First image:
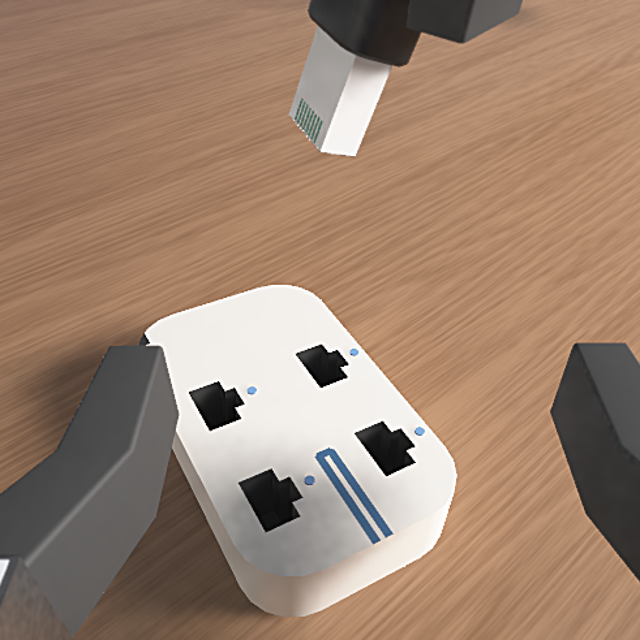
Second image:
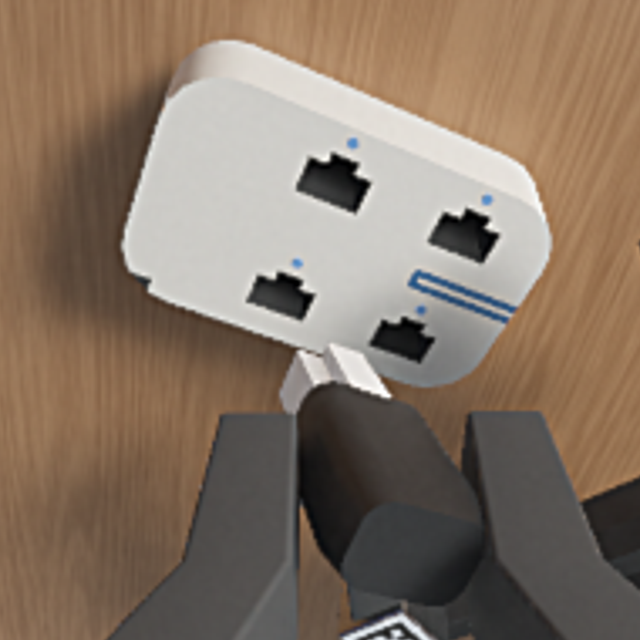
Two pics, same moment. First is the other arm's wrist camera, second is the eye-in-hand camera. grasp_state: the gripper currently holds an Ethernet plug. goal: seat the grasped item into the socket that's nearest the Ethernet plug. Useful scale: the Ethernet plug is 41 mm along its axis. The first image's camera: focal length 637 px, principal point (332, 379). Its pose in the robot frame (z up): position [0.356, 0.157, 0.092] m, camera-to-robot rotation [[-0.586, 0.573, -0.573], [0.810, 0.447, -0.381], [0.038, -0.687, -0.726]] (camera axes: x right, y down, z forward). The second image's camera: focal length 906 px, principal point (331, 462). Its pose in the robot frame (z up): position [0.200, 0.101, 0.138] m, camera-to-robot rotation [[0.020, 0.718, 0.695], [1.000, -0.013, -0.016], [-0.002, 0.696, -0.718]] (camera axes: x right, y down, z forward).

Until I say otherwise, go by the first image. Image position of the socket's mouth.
(321, 365)

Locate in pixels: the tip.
(320, 136)

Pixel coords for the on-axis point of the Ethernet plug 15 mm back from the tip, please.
(356, 40)

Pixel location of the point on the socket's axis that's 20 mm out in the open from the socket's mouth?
(323, 294)

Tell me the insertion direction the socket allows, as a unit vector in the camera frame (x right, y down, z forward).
[-0.04, 0.69, 0.73]

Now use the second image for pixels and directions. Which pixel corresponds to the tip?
(327, 384)

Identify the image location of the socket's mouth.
(333, 185)

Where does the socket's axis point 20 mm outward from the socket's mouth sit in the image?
(333, 246)

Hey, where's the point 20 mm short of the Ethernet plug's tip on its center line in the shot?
(363, 454)

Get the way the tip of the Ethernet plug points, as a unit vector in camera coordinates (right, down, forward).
[-0.21, -0.48, 0.85]

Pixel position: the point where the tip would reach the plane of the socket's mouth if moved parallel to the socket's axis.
(329, 193)

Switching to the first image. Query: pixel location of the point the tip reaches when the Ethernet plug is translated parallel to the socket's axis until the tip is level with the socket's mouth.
(315, 367)

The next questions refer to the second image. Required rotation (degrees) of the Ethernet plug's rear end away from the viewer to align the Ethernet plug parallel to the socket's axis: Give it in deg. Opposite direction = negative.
15.1

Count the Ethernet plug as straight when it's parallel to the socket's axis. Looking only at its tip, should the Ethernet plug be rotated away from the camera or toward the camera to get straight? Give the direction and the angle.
Toward the camera, 15.1°

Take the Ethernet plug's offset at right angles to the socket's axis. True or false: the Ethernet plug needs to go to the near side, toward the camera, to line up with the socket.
True

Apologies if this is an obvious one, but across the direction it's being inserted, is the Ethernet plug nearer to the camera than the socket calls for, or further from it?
further

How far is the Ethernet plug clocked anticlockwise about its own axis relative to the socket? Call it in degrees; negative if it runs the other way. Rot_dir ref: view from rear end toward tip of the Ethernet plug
-1.6

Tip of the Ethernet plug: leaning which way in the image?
Left

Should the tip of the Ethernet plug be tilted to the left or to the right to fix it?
The tip should be tilted to the right.

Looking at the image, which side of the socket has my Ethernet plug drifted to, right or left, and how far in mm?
Left, 0.6 mm

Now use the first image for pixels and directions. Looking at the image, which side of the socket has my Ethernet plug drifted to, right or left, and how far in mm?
Left, 1.3 mm

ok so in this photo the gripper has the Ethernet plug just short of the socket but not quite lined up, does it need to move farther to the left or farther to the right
farther to the right
